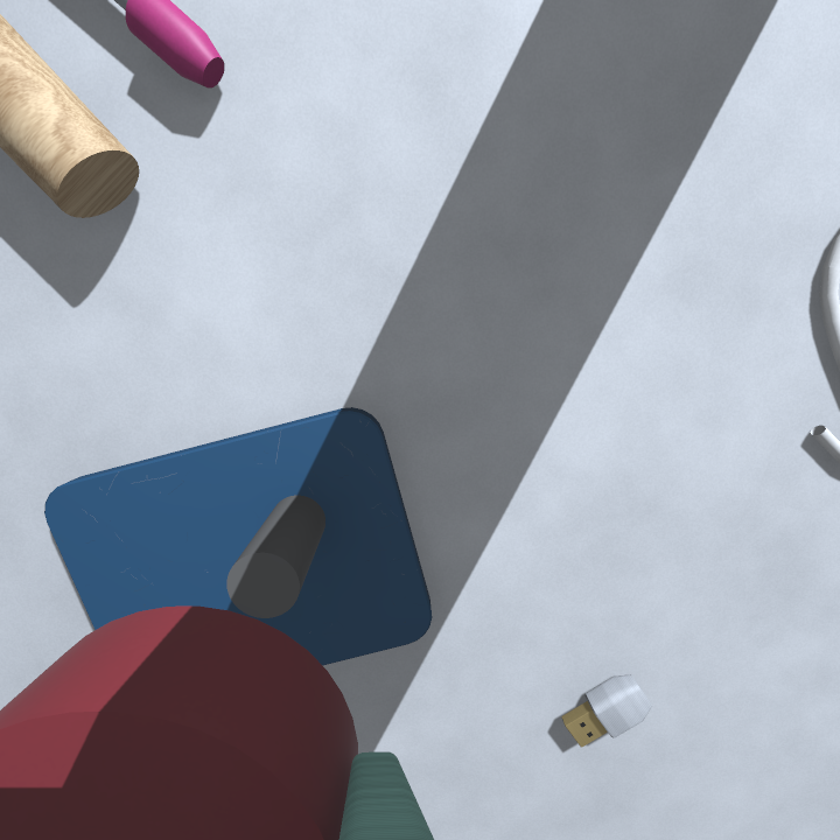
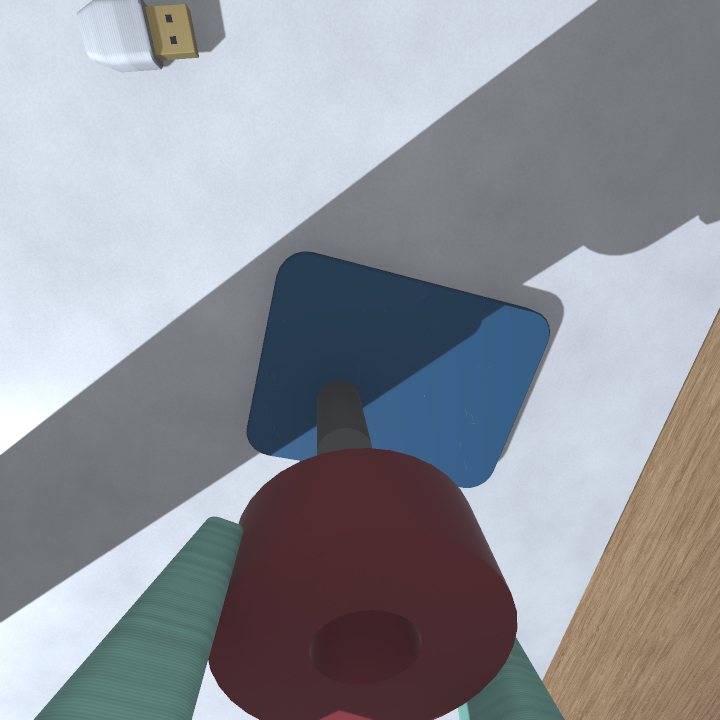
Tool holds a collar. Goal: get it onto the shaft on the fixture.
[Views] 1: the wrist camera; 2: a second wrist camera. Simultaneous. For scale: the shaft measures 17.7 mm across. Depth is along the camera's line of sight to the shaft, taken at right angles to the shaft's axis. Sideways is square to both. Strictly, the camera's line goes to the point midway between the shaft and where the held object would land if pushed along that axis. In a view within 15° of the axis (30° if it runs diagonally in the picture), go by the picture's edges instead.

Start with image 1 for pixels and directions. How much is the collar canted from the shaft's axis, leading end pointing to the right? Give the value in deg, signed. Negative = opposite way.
1

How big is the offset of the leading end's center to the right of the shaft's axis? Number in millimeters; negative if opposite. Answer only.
3.3

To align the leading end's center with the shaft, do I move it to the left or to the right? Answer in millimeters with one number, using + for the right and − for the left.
-3.3

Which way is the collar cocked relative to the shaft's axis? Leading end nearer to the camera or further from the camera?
Further

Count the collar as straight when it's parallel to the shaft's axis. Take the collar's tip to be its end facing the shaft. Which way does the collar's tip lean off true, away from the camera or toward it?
Away

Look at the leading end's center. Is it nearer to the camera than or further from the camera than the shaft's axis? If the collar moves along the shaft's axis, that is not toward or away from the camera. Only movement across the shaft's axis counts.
Further
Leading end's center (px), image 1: [195, 756]
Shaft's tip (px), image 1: [263, 585]
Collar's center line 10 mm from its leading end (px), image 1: [161, 822]
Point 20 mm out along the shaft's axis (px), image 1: [233, 640]
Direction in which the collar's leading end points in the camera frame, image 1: [-0.03, -0.14, 0.99]
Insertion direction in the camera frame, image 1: [-0.03, -0.19, 0.98]
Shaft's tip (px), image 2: [344, 452]
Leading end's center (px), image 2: [357, 548]
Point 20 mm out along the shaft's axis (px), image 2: [349, 493]
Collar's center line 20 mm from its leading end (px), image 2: [365, 648]
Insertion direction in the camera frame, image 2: [-0.10, -0.32, 0.94]
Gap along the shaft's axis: 42.4 mm
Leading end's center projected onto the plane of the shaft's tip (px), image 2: [344, 442]
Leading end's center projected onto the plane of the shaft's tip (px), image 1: [272, 597]

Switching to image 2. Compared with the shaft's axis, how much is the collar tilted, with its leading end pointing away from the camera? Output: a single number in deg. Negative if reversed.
-3

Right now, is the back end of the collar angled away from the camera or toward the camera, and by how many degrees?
Away from the camera, 3 degrees
